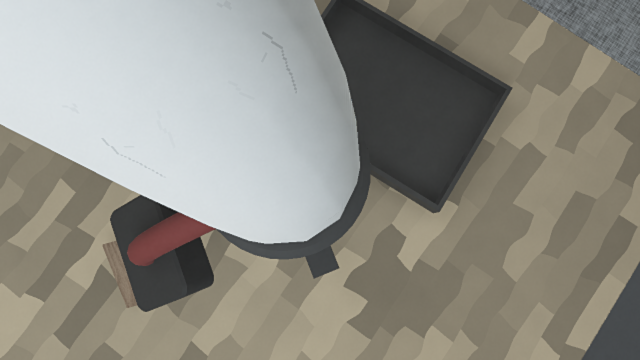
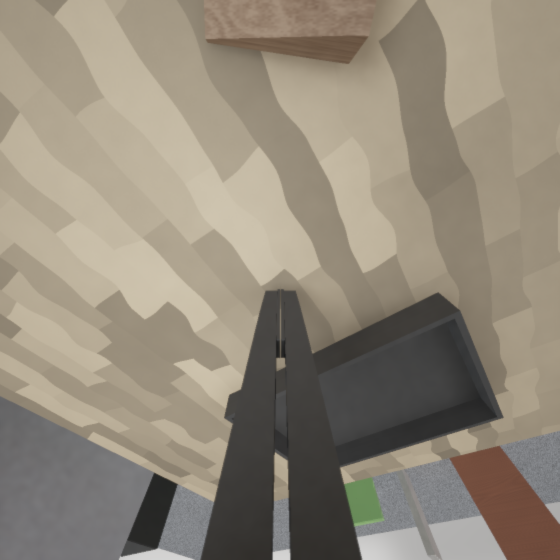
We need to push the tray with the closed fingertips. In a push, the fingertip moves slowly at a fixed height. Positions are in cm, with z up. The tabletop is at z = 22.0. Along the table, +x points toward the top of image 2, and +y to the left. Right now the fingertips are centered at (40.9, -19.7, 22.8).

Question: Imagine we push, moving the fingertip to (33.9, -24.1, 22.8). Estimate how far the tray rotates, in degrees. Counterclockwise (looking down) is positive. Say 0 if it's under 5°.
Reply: 0
